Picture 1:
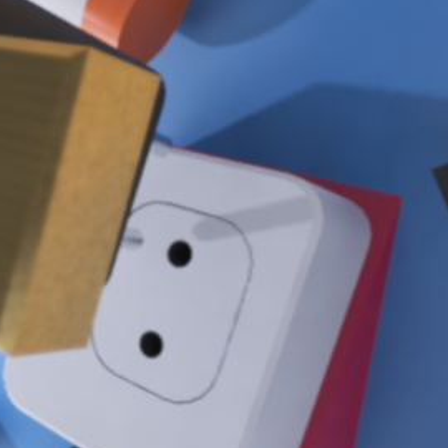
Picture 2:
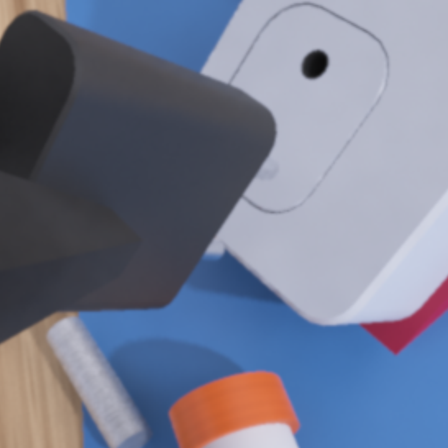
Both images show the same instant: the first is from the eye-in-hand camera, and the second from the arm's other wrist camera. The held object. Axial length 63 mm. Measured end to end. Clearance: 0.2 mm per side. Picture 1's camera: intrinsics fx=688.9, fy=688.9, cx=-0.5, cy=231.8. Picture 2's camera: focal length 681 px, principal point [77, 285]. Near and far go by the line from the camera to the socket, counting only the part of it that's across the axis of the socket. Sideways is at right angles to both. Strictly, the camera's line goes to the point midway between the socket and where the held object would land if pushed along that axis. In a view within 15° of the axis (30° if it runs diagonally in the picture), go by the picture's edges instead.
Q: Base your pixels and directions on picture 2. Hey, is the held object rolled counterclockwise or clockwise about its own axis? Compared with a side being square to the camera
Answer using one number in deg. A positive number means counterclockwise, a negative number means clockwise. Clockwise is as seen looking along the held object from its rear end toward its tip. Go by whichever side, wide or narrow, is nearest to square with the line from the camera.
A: -27
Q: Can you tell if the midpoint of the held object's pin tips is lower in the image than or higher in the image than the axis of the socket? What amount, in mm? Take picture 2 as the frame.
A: Lower, 20.6 mm
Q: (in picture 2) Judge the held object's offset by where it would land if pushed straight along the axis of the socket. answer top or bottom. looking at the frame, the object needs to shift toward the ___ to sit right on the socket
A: top
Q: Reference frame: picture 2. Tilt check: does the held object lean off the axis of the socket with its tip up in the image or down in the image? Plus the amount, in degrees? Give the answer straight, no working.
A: 0°
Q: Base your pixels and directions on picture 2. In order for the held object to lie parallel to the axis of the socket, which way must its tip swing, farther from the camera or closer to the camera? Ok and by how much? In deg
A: 0°
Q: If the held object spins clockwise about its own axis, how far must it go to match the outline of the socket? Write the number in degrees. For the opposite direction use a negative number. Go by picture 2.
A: 0
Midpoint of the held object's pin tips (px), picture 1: [149, 193]
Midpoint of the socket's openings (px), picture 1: [165, 299]
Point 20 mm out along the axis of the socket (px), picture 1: [109, 296]
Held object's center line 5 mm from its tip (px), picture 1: [136, 189]
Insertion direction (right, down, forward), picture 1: [0.67, 0.10, 0.74]
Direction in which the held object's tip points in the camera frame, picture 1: [0.67, 0.10, 0.74]
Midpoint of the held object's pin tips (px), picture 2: [242, 210]
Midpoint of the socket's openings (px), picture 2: [285, 109]
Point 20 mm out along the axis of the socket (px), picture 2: [229, 87]
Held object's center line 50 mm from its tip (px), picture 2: [55, 182]
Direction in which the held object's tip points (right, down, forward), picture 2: [0.71, 0.00, 0.71]
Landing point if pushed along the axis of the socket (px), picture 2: [255, 212]
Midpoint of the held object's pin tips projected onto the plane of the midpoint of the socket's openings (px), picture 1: [162, 197]
